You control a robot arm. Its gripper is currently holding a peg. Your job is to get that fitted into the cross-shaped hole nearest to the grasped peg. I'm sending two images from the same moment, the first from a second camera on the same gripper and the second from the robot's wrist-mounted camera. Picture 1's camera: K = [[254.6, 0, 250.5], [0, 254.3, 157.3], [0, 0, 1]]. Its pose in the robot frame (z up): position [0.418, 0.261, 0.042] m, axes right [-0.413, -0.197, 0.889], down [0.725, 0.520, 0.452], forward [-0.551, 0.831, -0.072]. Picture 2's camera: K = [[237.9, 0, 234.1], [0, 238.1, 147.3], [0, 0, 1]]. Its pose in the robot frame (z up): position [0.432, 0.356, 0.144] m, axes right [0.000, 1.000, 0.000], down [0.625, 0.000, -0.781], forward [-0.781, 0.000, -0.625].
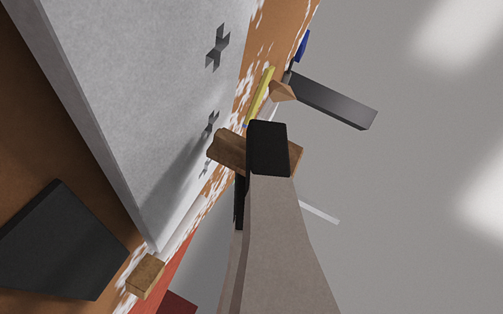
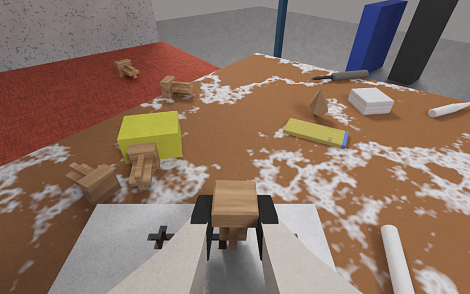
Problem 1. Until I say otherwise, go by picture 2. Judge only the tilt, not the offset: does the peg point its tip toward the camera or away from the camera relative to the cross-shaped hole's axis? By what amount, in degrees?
1° toward
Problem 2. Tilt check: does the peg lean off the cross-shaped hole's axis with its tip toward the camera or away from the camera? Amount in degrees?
1° toward
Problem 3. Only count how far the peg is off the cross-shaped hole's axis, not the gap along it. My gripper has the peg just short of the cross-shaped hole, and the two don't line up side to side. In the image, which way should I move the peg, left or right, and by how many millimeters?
Left, 5.9 mm
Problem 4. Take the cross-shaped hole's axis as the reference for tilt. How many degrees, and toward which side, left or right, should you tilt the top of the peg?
2 degrees, left
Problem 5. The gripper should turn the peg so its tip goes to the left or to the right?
So the tip goes to the right.
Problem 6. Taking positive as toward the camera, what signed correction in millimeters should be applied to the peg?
-3.0 mm
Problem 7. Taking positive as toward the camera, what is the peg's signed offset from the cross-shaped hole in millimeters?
+3.0 mm
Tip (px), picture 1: (213, 140)
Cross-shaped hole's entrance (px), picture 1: (210, 124)
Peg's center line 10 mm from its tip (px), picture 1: (233, 151)
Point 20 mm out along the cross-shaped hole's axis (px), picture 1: (251, 145)
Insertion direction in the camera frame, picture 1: [-0.89, -0.45, 0.07]
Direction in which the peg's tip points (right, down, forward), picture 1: [-0.89, -0.46, 0.03]
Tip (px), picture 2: (232, 237)
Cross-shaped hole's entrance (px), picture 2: (222, 237)
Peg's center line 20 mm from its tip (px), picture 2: (233, 216)
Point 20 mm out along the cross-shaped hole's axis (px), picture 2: (221, 217)
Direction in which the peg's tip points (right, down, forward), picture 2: [-0.03, 0.79, 0.61]
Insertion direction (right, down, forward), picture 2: [0.00, 0.78, 0.62]
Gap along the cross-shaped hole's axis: 3.8 mm
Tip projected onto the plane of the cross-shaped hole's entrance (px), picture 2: (232, 241)
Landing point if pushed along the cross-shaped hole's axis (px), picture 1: (206, 137)
